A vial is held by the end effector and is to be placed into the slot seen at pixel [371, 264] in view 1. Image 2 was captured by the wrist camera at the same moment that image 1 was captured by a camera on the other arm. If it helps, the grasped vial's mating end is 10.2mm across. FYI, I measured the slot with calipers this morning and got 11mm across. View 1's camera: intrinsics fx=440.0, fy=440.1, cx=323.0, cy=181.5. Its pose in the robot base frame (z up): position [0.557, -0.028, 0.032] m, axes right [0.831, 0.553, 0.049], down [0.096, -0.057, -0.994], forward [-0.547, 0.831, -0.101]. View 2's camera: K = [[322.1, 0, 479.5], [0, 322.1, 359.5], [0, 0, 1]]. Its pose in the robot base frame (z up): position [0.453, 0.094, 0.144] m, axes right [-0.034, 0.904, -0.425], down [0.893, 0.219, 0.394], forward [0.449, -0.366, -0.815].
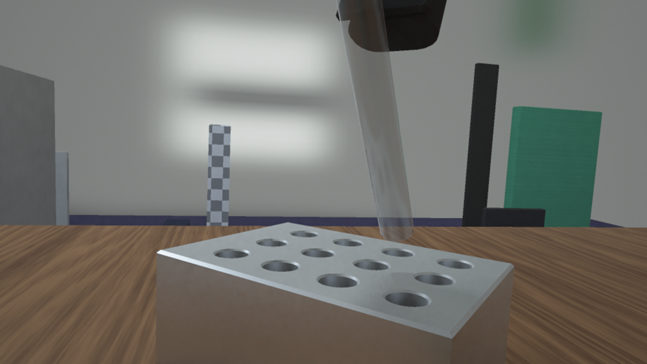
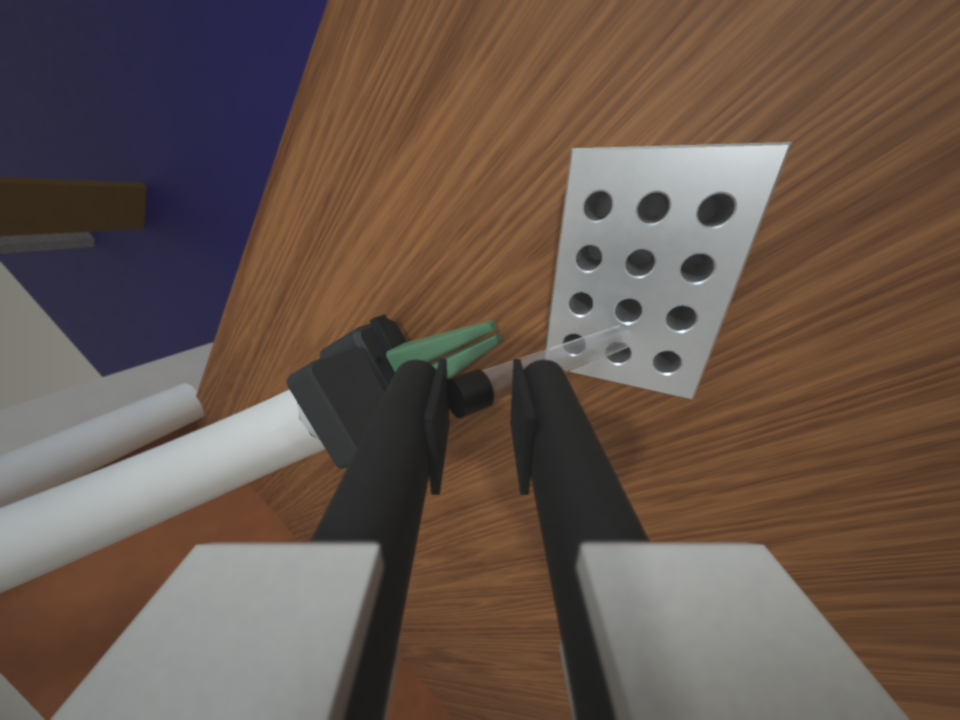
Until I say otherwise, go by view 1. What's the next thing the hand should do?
Tilt the vial's rear end 11° to the right and 28° further from the camera, pivoting on its tip. Shift the vial 7.3 mm to the left and 3.5 mm further from the camera. Then slide it straight in.
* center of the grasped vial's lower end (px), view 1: (397, 232)
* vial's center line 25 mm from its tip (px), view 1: (385, 162)
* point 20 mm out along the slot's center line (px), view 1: (375, 202)
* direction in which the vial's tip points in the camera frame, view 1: [0.21, 0.83, 0.51]
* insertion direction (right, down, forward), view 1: [-0.05, 0.99, 0.10]
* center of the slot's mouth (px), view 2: (628, 311)
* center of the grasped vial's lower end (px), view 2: (621, 337)
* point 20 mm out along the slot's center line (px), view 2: (625, 324)
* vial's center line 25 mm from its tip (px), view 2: (583, 351)
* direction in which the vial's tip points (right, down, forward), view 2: [0.82, -0.25, 0.52]
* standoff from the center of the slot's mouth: 11.8 mm
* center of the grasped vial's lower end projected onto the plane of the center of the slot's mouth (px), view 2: (623, 328)
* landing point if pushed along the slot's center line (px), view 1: (394, 269)
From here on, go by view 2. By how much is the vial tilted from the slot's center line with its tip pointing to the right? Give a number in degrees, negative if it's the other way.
30
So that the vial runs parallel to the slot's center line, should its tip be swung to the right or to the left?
left
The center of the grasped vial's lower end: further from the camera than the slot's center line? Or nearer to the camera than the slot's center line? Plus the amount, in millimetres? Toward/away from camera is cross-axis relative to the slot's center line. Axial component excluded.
further, 8.0 mm
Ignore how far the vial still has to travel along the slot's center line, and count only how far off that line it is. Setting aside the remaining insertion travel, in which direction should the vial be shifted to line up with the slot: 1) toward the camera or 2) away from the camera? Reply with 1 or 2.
1
